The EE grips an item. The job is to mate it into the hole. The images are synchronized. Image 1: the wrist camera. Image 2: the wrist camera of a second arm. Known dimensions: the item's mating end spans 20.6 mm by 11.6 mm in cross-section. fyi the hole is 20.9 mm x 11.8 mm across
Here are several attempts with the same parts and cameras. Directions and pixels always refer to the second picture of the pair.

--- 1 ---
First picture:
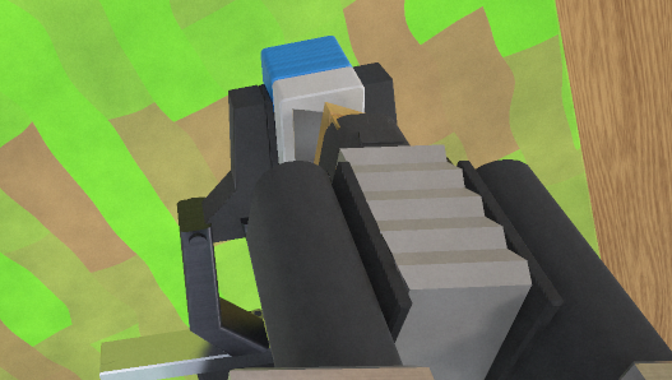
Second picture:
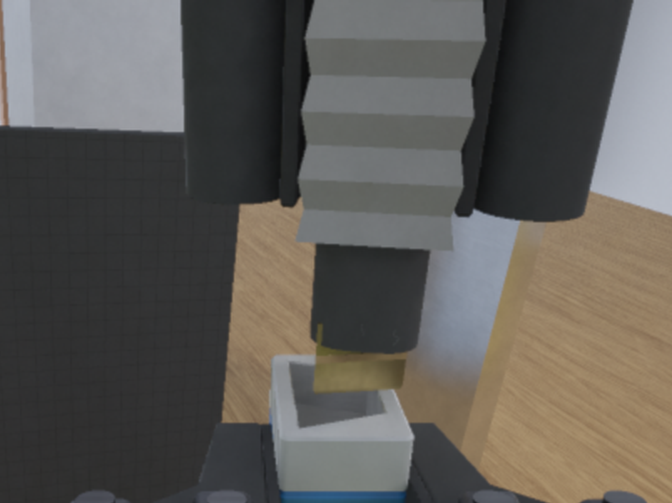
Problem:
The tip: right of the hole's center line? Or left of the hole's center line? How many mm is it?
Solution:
Right, 3 mm
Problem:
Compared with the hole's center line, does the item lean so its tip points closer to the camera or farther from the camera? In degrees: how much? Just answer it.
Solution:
Closer, 1 degree

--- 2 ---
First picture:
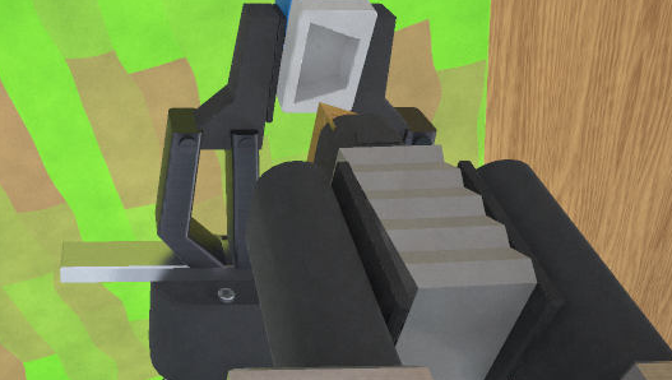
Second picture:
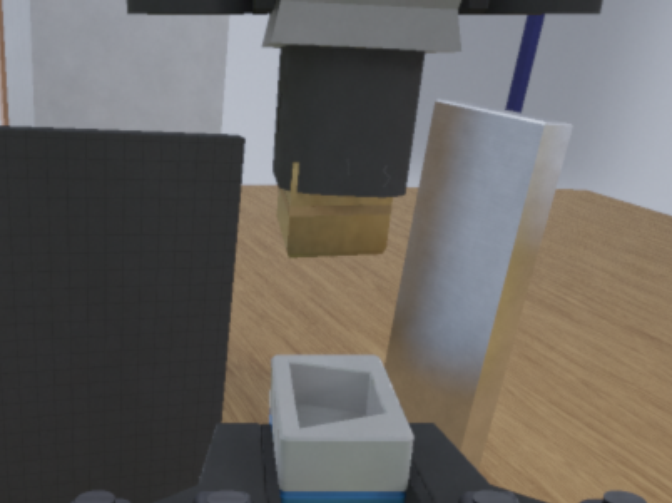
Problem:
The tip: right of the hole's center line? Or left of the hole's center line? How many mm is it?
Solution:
Left, 2 mm
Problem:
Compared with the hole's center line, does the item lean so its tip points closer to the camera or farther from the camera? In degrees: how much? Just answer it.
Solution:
Closer, 3 degrees

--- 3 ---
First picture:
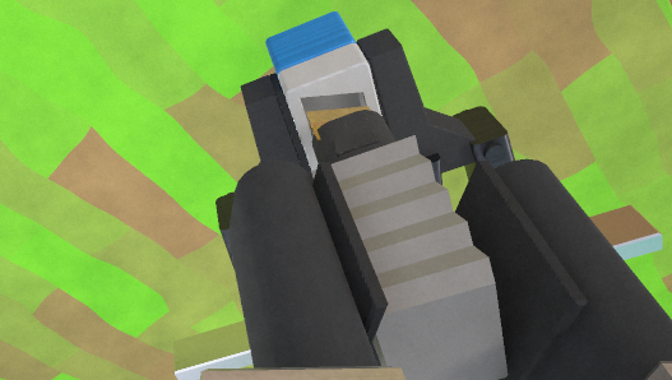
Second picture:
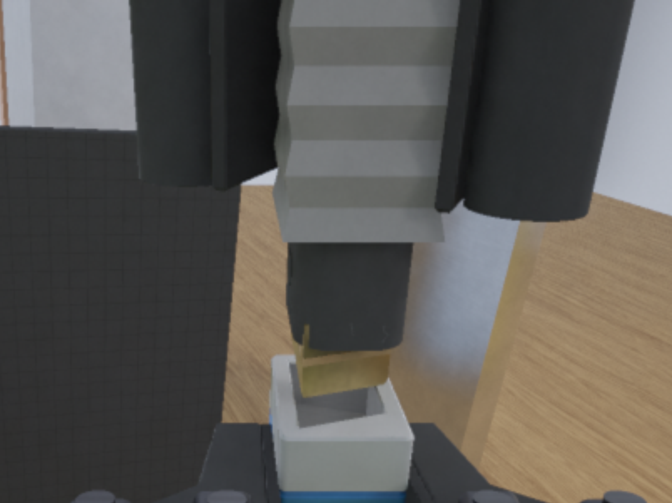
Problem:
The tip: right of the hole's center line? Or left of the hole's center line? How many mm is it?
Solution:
0 mm
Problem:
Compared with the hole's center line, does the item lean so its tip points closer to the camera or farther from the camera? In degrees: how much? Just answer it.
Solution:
0 degrees

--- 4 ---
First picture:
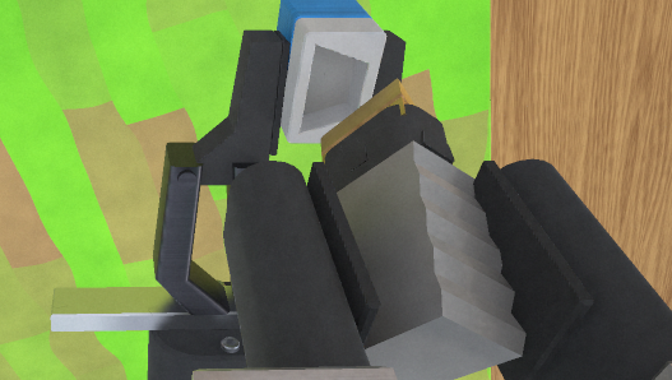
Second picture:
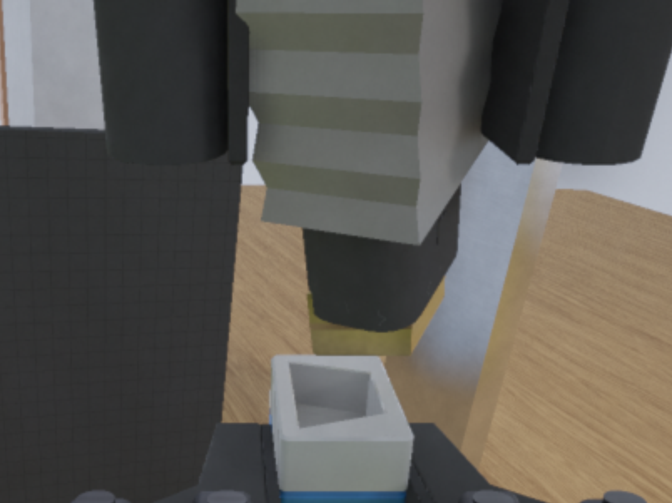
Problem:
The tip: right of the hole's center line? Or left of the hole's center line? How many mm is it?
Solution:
Right, 6 mm
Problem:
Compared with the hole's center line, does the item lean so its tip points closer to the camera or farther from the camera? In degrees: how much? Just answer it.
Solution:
Farther, 17 degrees

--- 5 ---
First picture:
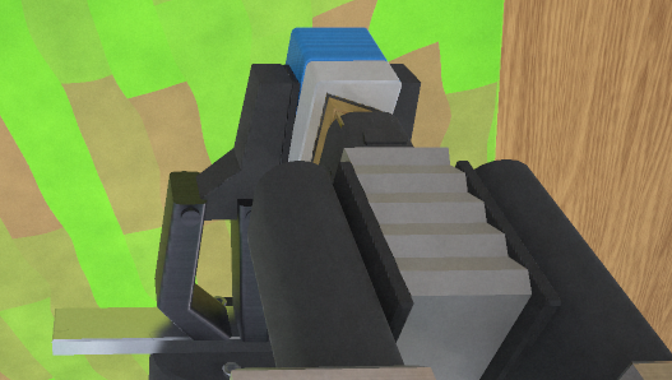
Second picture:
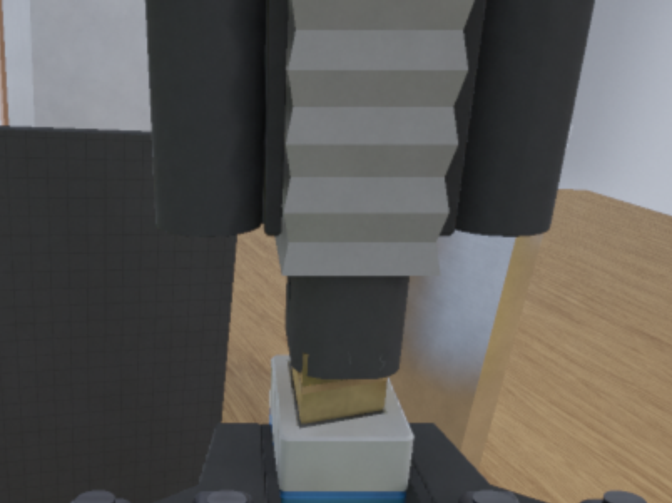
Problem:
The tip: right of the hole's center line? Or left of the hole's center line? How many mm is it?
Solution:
0 mm
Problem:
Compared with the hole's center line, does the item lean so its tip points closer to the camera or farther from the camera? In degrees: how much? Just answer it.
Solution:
0 degrees

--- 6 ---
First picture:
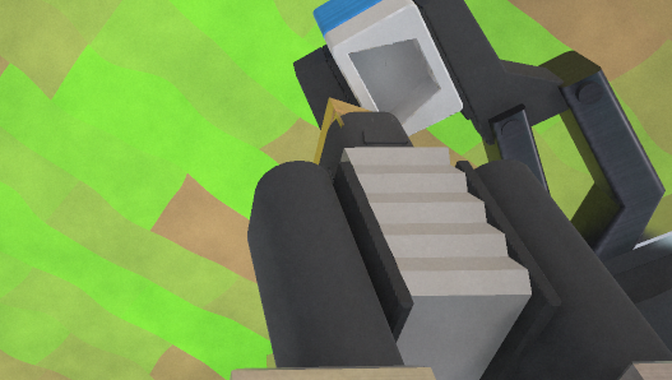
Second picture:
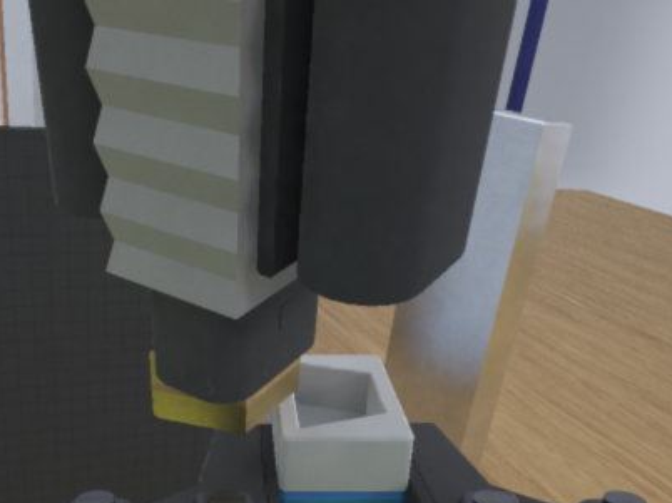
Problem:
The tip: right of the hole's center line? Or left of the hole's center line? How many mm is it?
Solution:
Left, 14 mm
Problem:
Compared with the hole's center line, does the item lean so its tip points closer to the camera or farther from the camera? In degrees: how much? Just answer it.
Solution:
Farther, 9 degrees
